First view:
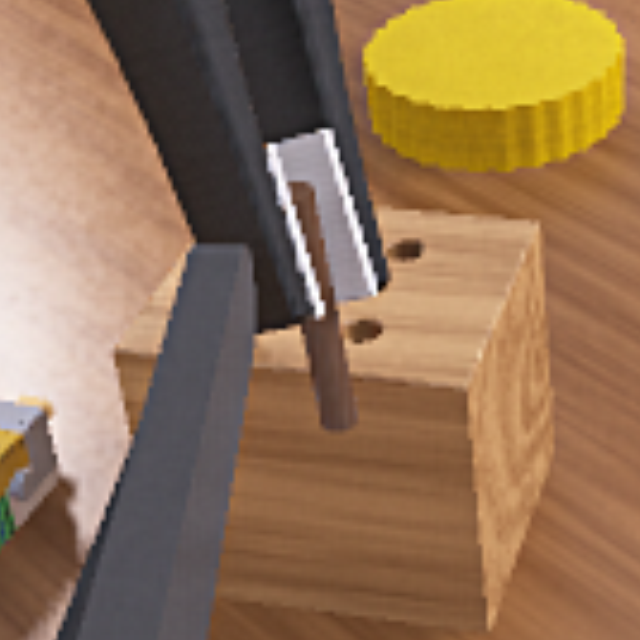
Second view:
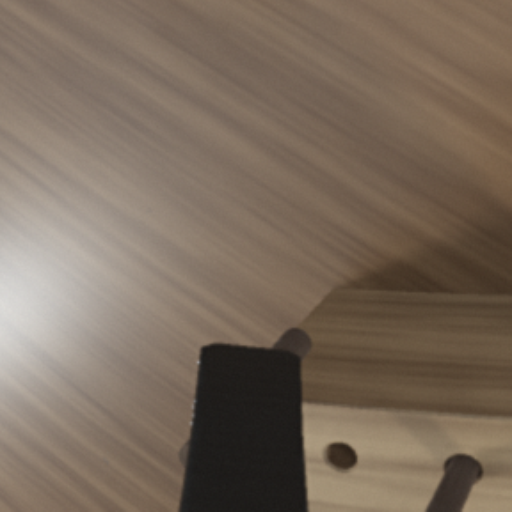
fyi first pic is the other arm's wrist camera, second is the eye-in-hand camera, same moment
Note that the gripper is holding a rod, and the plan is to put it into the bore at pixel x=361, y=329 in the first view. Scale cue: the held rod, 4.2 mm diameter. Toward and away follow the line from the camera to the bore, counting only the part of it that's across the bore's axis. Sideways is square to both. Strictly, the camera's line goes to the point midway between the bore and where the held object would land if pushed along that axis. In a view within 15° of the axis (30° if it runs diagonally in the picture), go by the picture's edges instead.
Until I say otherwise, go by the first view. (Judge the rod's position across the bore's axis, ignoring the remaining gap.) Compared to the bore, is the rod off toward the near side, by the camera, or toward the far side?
Toward the near side, 18.6 mm.
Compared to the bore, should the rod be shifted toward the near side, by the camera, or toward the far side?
Toward the far side, 18.6 mm.
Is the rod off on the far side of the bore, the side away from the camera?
No
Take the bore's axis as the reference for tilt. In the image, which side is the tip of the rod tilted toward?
Right
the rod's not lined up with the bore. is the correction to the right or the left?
to the right
